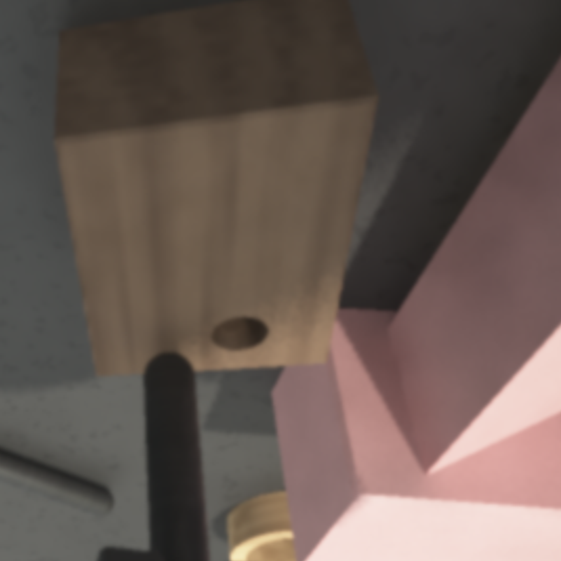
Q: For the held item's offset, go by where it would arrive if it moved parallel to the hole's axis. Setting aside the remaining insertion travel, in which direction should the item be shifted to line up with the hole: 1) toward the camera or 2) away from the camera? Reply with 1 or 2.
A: 1
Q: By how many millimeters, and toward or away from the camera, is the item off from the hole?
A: 1 mm away from the camera.
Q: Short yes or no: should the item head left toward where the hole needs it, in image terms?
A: No
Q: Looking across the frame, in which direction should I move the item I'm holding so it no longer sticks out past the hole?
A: To the right.
